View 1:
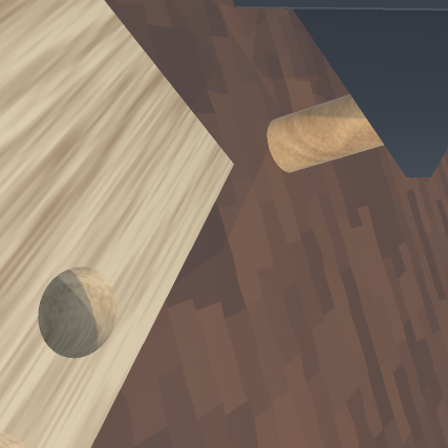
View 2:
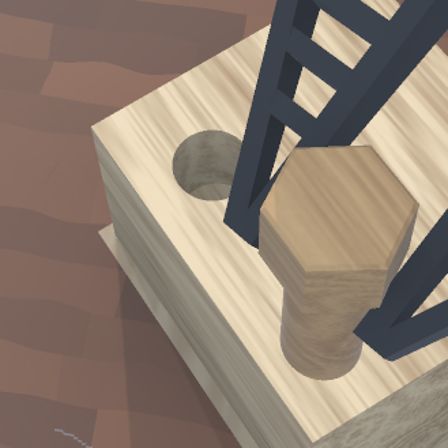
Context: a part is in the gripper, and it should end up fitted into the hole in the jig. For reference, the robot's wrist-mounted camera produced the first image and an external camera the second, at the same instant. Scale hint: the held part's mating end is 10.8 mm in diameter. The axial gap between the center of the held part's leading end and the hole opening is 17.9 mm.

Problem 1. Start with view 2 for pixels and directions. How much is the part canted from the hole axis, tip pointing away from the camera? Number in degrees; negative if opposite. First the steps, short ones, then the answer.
If it were straight, the part would be seen about 22° from end-on
It's seen about 21° from end-on
Its back end leans 22 - 21 = 1° nearer to the camera, so its tip points further from the camera
Answer: 1
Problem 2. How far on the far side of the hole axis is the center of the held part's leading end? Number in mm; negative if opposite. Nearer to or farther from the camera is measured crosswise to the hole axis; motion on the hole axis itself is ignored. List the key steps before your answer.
View 2: tip at (320, 341), hole at (212, 165)
View 1: tip at (283, 145), hole at (80, 311)
Let g be the gap along the axis, d the offset away from view 2's camera, and s the offset to the right in view 2
s ≈ 14.3 mm
In view 2 it looks -24.5 mm out along the axis: 0.47 g + 0.88 d - 0.05 s = -24.5
In view 1 it looks 35.2 mm out along the axis: 0.64 g - 0.74 d - 0.22 s = 35.2
Solving: g = 17.7 mm, d = -36.5 mm
Answer: -36.5
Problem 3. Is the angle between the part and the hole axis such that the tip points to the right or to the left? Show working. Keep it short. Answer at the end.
Tip at (320, 341)
30 mm back along its center line: (333, 250)
If it were straight, that would be at (323, 245)
The difference has a component of 9.6 px to the right
At about 8.65 px/mm, that's 9.6 / 8.65 = 1.1 mm
Its back end leans asin(1.1 / 30) = 2° that way, so its tip points to the left
Answer: left
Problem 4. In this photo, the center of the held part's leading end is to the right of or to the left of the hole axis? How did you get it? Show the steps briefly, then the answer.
Tip at (320, 341), hole at (212, 165)
Gap along the axis ≈ 17.9 mm
Pushed straight in, it lands at (319, 388)
Its miss has a component of 96.1 px to the right
Scale that way ≈ 6.71 px/mm
Offset = 96.1 / 6.71 = 14.3 mm
Answer: right
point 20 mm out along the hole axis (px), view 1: (190, 291)
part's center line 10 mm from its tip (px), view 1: (329, 131)
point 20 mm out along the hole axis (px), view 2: (205, 101)
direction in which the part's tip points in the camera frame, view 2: [0.15, 0.56, 0.81]
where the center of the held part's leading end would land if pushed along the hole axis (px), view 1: (209, 165)
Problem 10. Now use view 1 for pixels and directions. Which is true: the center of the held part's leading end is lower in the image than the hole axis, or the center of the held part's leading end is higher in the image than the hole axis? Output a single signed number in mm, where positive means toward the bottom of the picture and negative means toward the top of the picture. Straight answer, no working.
-19.1
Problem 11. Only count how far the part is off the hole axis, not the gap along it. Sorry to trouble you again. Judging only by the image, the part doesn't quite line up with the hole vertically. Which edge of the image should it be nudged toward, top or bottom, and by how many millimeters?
Bottom, 19.1 mm
